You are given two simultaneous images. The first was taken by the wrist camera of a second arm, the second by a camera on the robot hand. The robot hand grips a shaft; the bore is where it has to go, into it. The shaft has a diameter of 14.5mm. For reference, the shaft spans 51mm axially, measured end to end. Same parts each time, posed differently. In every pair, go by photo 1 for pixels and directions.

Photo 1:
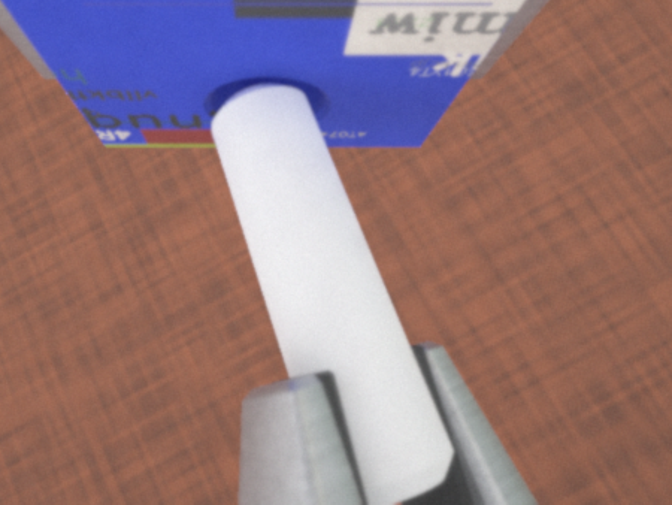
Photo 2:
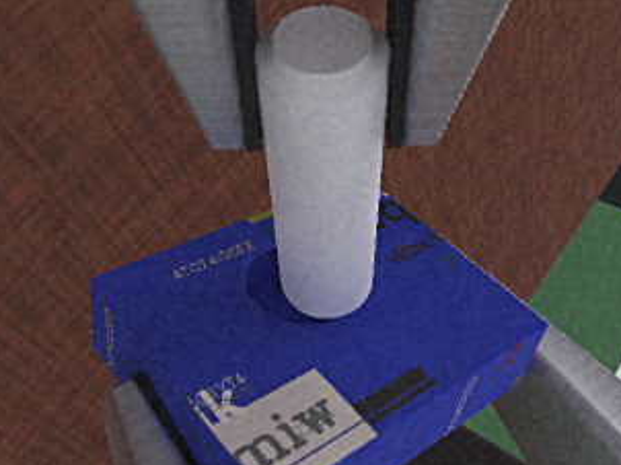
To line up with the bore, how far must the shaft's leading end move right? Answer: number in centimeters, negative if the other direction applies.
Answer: 0.18
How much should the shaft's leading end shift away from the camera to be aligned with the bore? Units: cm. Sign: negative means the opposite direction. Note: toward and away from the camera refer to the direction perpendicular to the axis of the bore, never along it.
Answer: 0.44
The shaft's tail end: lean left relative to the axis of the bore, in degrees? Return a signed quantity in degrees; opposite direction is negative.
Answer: -18
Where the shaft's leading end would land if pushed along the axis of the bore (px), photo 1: (255, 94)

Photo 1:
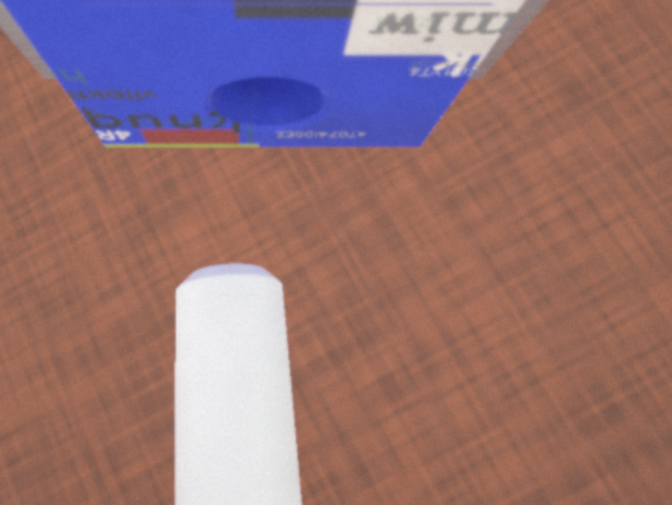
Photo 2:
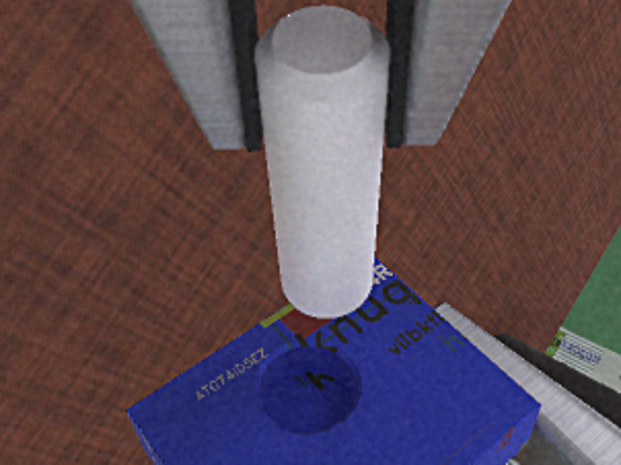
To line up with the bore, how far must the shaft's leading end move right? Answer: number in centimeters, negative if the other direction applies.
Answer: 0.54
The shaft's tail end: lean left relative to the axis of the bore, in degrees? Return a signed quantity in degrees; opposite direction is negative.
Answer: -4
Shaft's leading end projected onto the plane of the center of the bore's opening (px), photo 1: (232, 107)

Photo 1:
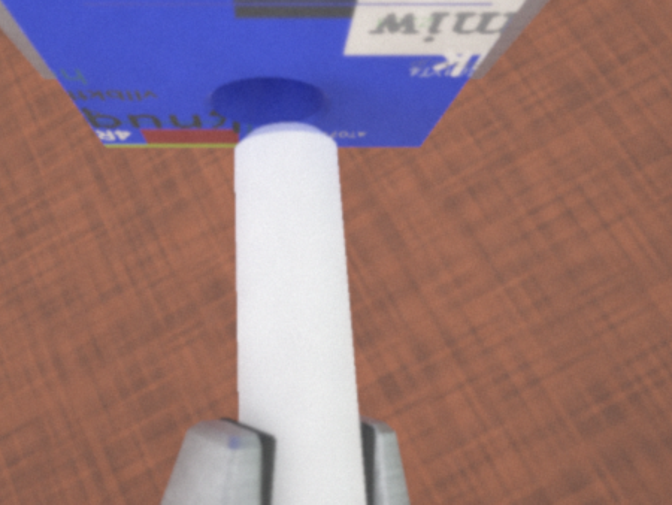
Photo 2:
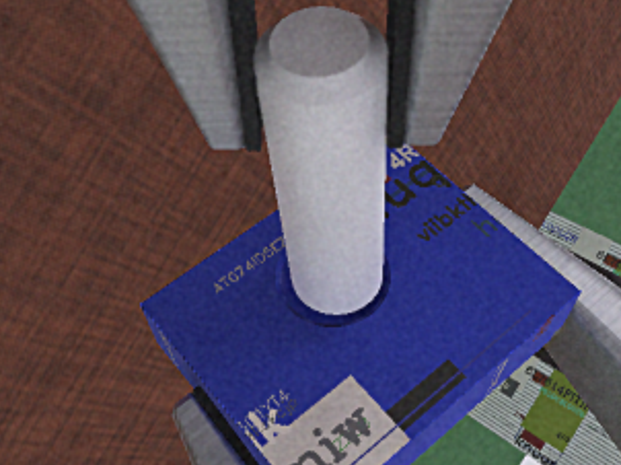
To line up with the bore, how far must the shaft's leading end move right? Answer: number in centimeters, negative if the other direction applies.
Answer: -0.26
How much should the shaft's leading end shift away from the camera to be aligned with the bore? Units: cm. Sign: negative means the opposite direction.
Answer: 0.40
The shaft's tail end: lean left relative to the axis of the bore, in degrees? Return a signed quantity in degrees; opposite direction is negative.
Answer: -2
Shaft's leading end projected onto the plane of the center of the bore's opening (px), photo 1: (284, 95)

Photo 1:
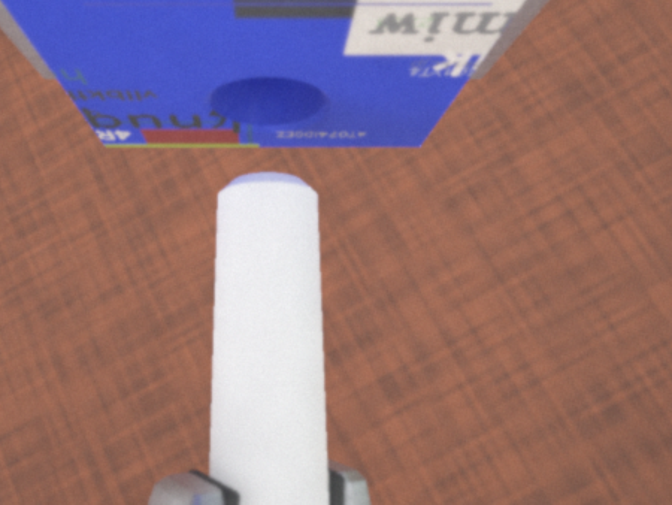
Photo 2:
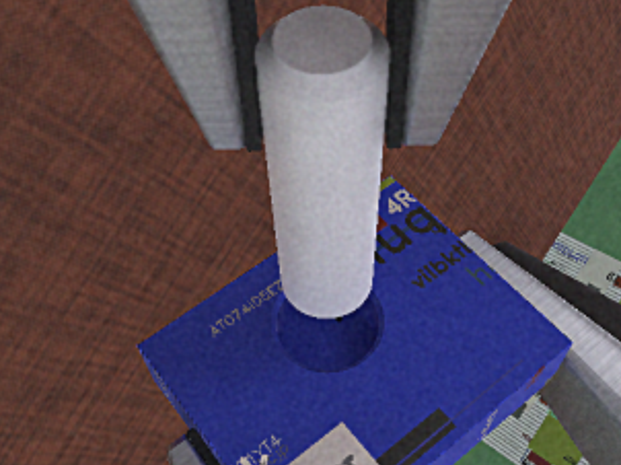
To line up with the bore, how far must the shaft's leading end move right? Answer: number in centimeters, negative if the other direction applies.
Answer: 0.00
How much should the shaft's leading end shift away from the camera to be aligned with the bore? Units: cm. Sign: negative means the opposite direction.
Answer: 0.00
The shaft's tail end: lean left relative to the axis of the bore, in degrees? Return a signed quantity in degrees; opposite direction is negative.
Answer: 0
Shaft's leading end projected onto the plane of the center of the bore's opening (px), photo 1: (267, 107)

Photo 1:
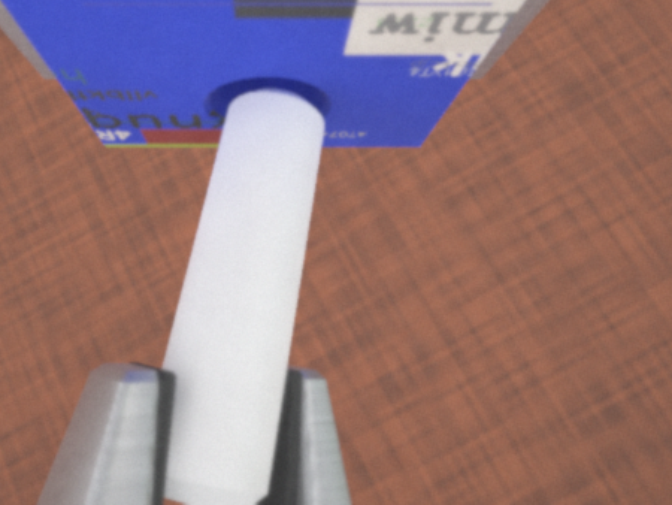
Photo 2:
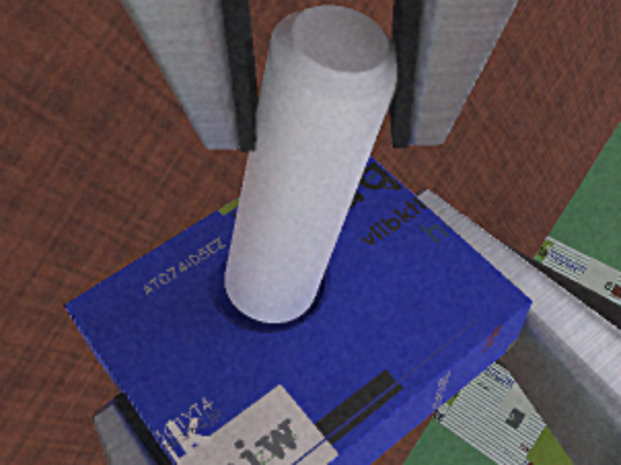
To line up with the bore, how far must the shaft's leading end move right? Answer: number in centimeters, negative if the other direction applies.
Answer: -0.17
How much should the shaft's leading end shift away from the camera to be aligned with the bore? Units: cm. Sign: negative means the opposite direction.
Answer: 0.22
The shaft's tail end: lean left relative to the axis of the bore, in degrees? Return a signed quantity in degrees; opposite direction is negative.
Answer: 10
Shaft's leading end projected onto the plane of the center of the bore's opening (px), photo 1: (278, 101)

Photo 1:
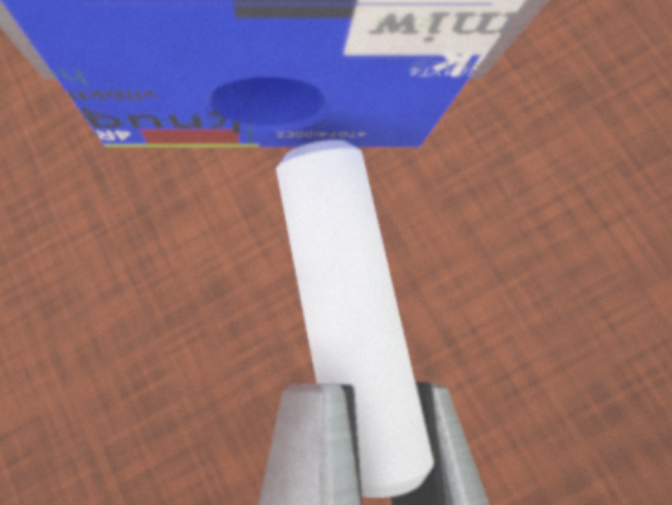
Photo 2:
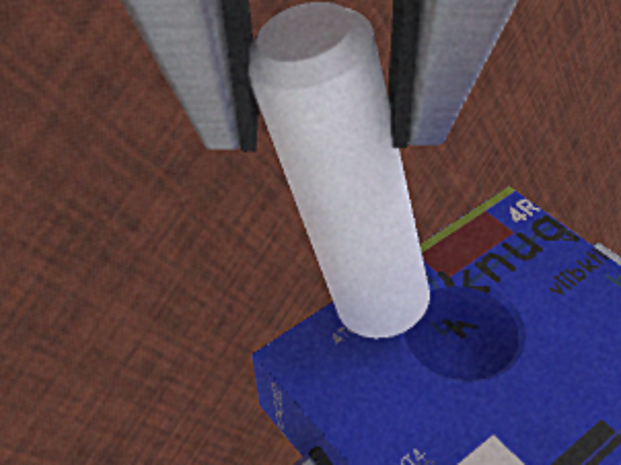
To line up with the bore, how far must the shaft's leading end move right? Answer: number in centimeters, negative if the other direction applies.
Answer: -0.78
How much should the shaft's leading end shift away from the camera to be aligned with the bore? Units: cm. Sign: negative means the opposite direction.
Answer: -0.95
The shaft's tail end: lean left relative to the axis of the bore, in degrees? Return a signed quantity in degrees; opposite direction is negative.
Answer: -10
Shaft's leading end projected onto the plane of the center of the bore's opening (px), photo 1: (315, 130)
